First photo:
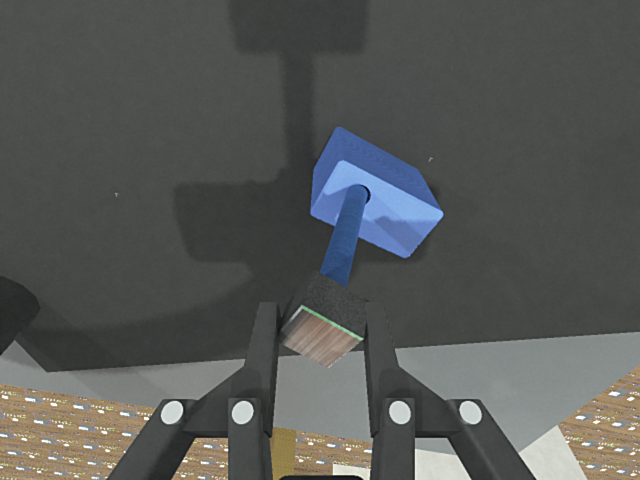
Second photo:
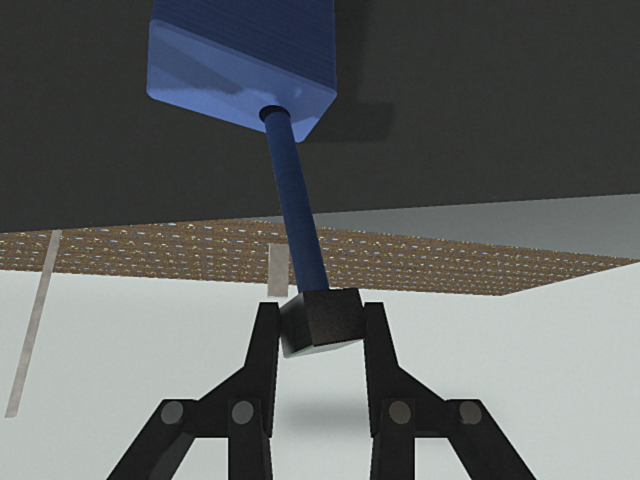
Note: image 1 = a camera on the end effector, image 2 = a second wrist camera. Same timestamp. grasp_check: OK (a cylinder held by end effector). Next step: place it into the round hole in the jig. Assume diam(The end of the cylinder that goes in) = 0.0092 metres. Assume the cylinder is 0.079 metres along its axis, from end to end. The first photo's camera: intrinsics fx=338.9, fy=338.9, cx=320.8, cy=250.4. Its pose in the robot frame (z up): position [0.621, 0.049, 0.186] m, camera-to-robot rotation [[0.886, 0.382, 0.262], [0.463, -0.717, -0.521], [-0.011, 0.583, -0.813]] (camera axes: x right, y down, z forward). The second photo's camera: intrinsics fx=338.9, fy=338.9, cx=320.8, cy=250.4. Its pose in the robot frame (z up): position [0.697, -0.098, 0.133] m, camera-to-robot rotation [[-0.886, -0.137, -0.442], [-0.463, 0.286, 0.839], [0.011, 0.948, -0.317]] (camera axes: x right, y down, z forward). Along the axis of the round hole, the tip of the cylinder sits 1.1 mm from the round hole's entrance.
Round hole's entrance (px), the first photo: (358, 196)
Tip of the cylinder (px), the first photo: (356, 194)
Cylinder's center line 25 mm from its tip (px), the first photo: (348, 225)
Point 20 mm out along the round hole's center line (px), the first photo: (362, 218)
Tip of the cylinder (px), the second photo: (277, 121)
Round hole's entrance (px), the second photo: (274, 116)
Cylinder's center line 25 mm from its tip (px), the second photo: (290, 181)
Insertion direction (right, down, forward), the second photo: [-0.01, -0.95, 0.32]
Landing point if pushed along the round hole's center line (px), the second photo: (277, 119)
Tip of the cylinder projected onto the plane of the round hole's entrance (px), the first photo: (356, 193)

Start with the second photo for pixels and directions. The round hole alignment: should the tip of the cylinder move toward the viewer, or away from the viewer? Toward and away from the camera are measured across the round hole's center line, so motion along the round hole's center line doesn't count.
Toward

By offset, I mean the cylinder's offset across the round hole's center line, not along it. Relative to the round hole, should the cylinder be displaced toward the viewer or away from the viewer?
Toward the viewer

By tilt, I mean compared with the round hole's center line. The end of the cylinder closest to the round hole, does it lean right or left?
It leans left.

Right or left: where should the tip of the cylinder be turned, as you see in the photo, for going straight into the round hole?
right

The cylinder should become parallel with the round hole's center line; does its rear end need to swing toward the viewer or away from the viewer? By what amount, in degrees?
4° away

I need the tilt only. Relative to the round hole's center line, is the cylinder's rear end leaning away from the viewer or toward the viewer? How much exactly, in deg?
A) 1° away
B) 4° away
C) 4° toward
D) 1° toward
C
